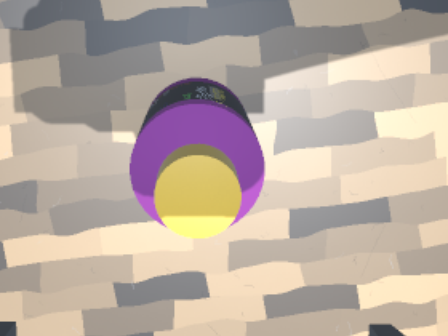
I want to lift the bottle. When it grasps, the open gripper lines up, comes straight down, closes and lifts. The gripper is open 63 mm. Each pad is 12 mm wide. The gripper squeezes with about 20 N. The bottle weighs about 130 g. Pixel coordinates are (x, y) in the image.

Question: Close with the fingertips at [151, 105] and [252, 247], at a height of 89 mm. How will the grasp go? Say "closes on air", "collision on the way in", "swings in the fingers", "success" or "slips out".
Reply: success
